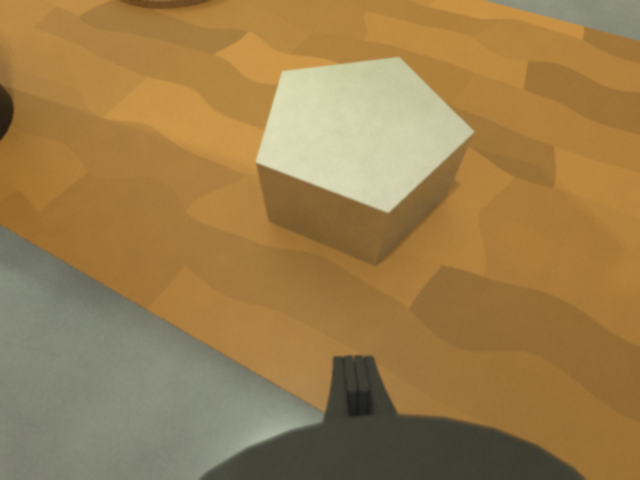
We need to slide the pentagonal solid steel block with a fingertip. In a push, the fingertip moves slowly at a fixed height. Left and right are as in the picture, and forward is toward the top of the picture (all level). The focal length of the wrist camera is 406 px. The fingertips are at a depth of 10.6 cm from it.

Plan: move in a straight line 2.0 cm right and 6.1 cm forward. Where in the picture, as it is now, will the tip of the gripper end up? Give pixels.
(403, 191)

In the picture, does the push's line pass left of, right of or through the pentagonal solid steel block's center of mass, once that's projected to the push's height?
Right of it

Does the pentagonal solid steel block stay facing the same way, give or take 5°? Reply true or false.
false

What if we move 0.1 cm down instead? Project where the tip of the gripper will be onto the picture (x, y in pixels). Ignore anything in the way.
(352, 377)

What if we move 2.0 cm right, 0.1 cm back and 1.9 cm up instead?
(450, 363)

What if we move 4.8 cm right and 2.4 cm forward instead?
(513, 291)
